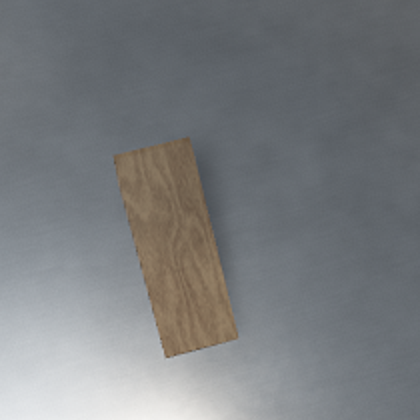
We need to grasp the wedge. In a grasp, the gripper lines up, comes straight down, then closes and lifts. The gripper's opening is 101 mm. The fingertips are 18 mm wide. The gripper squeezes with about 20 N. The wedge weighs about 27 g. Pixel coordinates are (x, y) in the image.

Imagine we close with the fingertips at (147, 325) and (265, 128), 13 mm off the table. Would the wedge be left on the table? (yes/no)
yes
